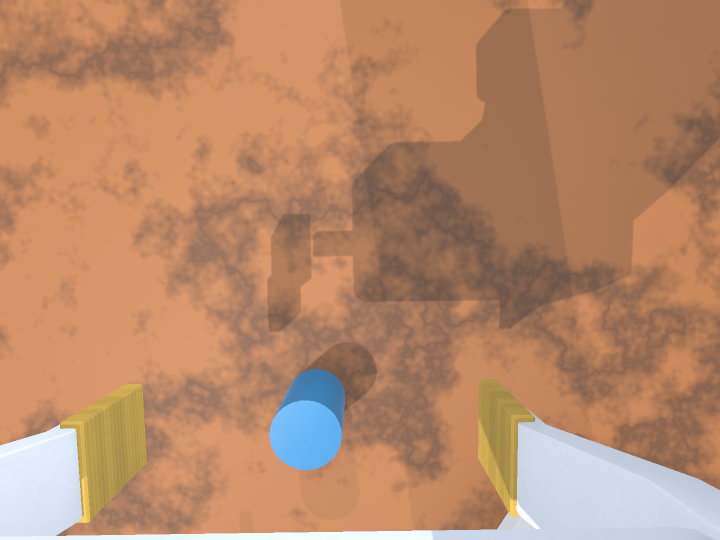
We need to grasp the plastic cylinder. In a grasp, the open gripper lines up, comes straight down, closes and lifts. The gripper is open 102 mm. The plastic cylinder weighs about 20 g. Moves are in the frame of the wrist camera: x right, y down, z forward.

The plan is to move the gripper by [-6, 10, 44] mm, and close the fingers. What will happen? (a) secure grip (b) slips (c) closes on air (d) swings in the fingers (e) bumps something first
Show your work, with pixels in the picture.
Open fingertips: [193, 400] and [428, 397]
Their height above the table: 21 mm
Way in: clear.
The fingers overlap it by 14 mm from their tips.
Width at the pads: 28 mm
Once gripped, the pads press on it head-on.
Weight: about 20 g
Center of mass: [311, 414], 7 mm horizontally from the middle of where it's gripped
The pads can hold that.
Answer: a
